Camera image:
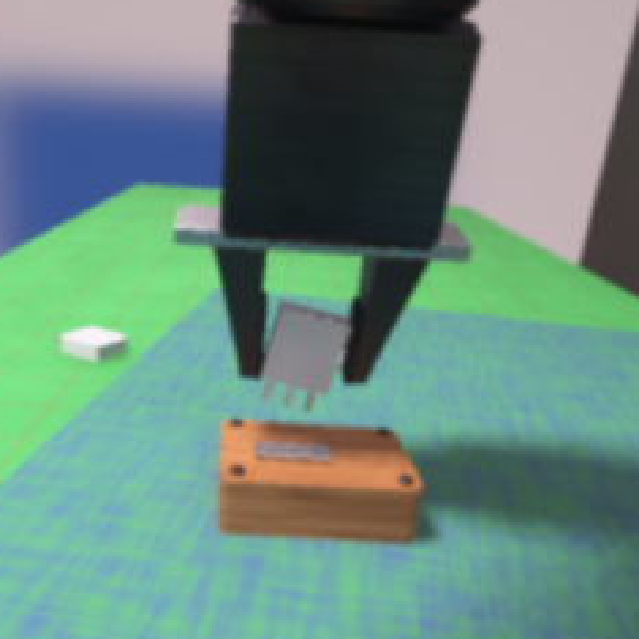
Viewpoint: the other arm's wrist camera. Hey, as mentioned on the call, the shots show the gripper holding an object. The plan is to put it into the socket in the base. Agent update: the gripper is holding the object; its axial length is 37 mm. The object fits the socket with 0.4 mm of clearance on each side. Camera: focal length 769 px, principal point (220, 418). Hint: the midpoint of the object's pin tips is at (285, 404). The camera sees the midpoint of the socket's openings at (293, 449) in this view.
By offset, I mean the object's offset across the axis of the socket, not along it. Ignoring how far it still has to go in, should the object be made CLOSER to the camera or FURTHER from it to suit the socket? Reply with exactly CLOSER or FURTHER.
CLOSER
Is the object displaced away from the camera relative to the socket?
Yes
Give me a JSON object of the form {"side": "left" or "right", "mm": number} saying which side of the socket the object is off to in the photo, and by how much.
{"side": "left", "mm": 4.3}
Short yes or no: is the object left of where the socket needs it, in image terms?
Yes
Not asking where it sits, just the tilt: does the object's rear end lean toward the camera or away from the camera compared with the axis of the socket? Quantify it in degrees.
Toward, 2°
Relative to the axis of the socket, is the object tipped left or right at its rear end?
Right
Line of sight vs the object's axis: 67°
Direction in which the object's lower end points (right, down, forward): [-0.25, 0.87, 0.43]
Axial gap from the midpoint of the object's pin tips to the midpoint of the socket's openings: 7.9 mm
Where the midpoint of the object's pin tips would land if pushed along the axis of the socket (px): (283, 424)
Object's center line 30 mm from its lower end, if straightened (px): (293, 325)
